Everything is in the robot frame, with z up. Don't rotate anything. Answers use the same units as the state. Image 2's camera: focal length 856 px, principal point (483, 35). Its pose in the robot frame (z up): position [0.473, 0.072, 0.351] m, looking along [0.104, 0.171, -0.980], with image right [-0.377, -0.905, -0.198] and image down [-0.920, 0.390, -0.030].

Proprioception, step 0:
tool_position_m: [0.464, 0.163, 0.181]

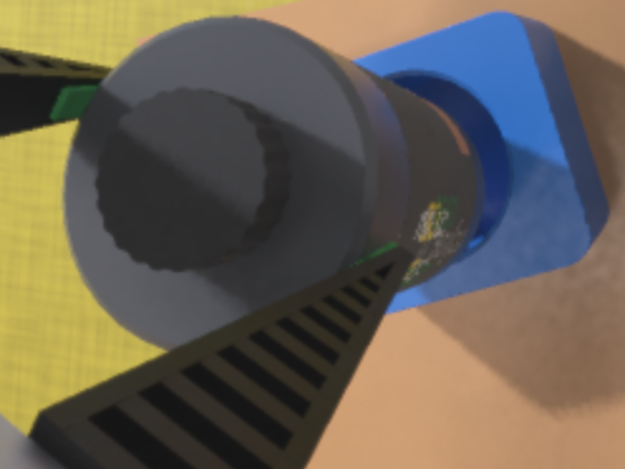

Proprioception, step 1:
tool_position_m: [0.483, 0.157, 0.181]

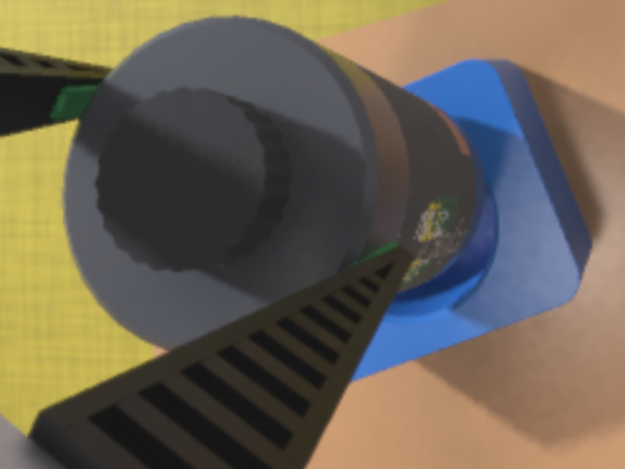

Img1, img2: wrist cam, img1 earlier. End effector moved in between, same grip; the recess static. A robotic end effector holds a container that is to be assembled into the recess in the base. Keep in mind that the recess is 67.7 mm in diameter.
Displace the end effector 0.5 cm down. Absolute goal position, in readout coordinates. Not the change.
[0.483, 0.157, 0.176]
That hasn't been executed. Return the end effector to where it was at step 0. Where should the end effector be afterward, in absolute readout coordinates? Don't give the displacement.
[0.464, 0.163, 0.181]
